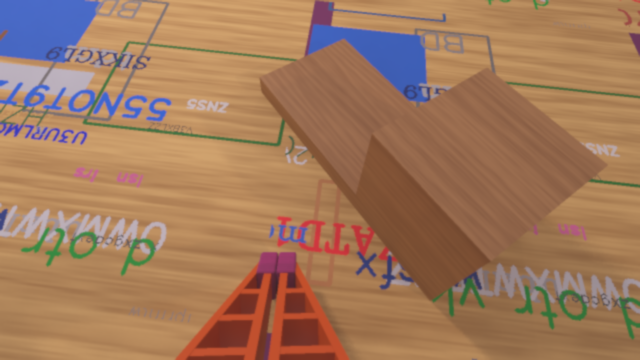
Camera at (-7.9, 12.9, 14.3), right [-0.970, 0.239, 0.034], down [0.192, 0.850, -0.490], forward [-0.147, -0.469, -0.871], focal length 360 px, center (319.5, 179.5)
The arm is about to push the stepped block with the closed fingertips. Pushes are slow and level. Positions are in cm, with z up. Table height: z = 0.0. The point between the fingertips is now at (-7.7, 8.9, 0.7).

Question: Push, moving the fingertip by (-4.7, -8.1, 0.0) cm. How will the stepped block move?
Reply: It slides, and turns clockwise by about 25° (seen from above).

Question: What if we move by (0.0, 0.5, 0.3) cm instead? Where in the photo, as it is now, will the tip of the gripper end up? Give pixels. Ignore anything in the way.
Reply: (280, 274)
